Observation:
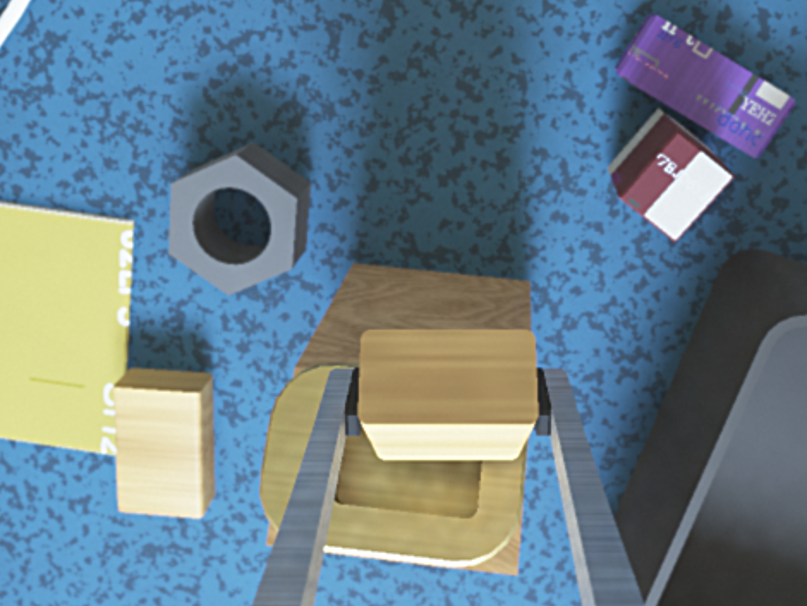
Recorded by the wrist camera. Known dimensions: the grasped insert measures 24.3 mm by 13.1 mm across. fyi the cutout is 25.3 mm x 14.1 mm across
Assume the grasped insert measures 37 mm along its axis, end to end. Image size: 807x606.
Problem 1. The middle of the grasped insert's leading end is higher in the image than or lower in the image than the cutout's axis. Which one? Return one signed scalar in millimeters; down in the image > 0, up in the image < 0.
-7.9
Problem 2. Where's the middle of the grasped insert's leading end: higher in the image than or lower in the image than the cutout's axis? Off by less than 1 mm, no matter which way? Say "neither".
Higher
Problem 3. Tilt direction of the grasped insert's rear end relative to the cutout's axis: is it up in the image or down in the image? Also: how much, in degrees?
Up, 3.3°
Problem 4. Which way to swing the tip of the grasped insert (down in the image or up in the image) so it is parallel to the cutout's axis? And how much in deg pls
Up, 3.3°
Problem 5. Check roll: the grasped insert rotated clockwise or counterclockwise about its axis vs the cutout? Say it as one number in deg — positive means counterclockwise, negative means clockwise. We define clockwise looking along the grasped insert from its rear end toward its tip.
6.4
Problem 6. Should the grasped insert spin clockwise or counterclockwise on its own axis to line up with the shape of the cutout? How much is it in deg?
Clockwise, 6.4°
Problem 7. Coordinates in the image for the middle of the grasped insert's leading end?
[448, 419]
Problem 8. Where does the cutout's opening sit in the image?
[407, 468]
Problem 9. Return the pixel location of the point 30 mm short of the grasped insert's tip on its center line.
[448, 386]
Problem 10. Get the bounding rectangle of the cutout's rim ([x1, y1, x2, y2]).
[329, 419, 484, 520]
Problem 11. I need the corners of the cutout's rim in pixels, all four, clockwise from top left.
[341, 419], [484, 435], [476, 520], [329, 502]
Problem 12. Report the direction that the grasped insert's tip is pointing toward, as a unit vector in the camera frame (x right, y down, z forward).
[0.00, 0.38, 0.92]
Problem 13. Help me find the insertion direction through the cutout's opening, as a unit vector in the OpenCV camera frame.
[0.02, 0.33, 0.94]
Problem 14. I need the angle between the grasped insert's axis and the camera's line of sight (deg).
8.9°
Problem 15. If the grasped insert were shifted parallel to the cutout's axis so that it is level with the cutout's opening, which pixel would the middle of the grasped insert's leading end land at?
[448, 422]
